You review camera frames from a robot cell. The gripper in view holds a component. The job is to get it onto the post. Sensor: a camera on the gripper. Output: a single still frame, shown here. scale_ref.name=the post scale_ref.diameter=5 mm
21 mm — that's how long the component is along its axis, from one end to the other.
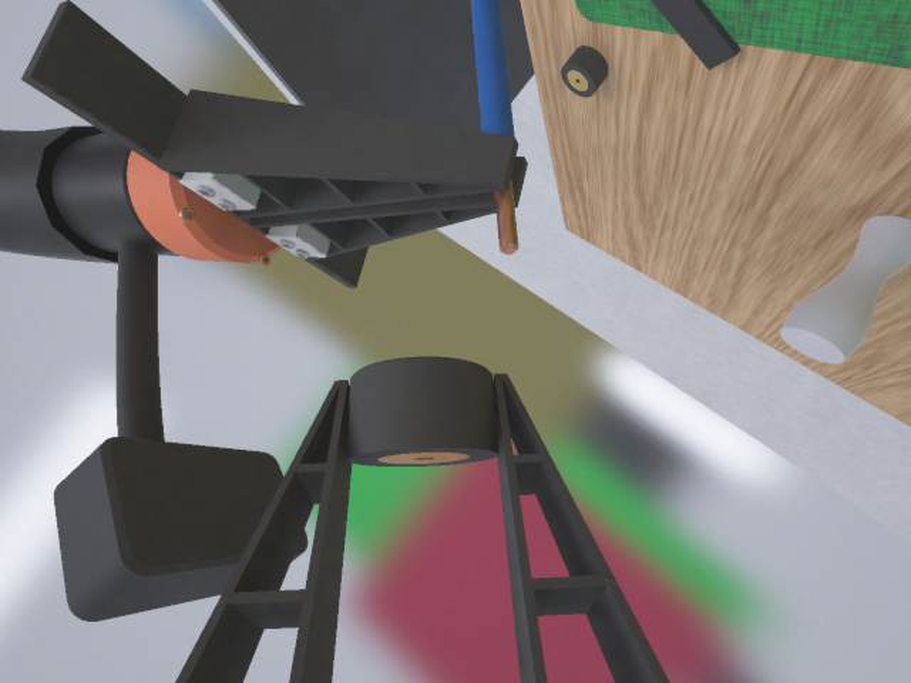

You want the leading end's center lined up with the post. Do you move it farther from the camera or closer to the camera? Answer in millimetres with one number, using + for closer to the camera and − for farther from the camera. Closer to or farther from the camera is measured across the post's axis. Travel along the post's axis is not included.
14.3

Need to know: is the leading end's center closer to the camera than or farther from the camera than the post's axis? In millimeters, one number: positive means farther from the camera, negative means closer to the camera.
14.3

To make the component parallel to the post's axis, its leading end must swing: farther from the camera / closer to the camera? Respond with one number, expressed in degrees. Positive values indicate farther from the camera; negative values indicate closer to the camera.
0.0

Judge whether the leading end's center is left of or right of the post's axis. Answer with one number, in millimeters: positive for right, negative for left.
-24.4

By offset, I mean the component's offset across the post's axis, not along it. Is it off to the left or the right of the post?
left

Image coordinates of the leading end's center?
[422, 378]

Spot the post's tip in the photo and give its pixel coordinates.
[509, 251]

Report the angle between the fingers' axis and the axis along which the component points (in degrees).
21.3

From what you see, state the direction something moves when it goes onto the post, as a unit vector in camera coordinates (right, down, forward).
[-0.04, -0.94, 0.35]

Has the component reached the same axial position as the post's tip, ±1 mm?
No

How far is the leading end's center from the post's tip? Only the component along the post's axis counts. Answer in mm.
27.9 mm

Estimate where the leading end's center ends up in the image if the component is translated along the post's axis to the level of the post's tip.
[420, 283]
